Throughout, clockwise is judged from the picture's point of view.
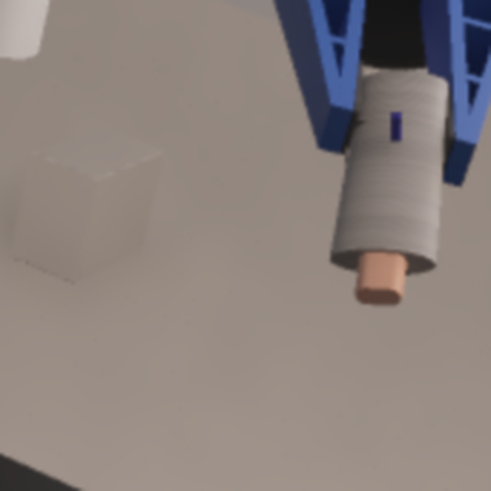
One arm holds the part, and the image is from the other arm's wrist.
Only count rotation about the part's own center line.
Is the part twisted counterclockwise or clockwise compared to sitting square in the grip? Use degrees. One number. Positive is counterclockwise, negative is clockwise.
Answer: +16
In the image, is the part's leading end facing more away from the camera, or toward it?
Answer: Toward
